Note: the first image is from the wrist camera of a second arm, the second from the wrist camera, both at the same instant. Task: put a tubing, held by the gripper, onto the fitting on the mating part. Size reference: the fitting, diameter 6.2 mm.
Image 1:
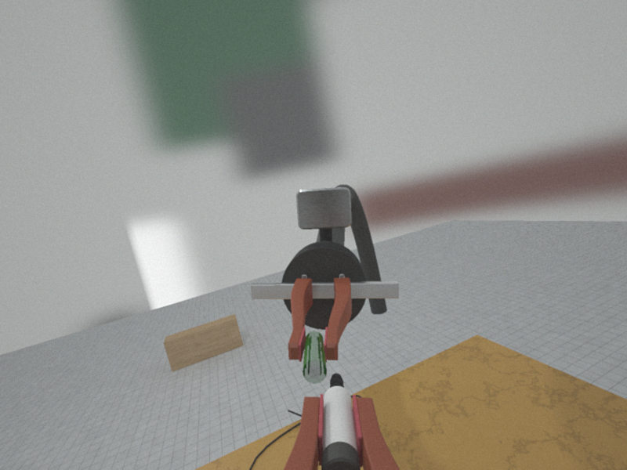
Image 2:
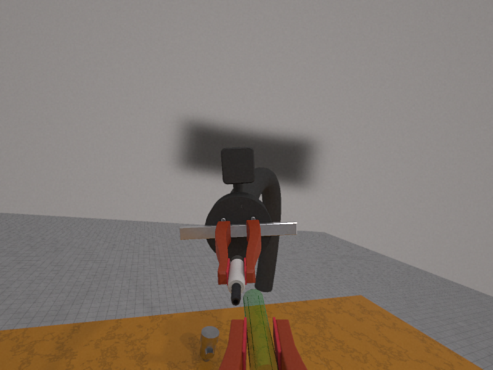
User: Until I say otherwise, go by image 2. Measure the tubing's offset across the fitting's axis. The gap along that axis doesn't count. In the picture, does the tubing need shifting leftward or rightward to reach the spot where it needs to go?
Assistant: It needs shifting leftward.
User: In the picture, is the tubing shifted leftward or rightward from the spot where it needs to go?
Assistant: It's shifted rightward.
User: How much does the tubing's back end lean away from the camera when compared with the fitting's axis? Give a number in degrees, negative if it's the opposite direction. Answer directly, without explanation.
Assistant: 5
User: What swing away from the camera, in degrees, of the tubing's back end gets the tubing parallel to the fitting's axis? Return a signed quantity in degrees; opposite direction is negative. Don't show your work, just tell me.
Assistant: -5
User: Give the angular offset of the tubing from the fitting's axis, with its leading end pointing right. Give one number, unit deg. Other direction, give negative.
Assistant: -3
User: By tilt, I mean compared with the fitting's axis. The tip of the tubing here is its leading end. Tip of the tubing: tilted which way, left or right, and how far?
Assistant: 3° to the left
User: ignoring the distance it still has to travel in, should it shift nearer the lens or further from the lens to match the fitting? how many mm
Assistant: further from the lens, 3 mm
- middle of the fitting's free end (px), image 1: (336, 378)
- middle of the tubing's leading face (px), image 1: (314, 371)
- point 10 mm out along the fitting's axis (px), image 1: (335, 367)
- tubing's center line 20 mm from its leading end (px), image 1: (314, 355)
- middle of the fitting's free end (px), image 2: (235, 301)
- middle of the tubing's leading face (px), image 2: (252, 297)
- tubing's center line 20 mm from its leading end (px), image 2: (257, 325)
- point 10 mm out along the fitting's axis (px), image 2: (235, 313)
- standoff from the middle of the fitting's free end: 1 mm
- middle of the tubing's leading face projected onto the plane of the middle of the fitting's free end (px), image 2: (252, 296)
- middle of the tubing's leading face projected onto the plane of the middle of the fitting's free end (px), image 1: (314, 372)
